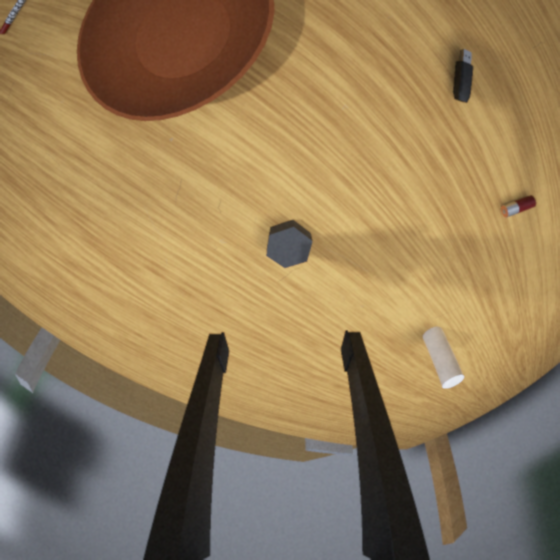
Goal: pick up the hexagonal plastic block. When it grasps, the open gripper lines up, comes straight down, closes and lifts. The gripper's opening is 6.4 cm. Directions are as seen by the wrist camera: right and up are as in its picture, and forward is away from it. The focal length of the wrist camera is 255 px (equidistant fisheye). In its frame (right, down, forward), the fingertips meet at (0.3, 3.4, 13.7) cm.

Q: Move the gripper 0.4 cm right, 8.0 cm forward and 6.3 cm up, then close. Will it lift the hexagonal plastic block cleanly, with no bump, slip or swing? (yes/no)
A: yes

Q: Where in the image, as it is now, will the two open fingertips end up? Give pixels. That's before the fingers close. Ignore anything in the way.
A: (250, 246) and (324, 245)

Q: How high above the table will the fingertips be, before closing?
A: 1.1 cm
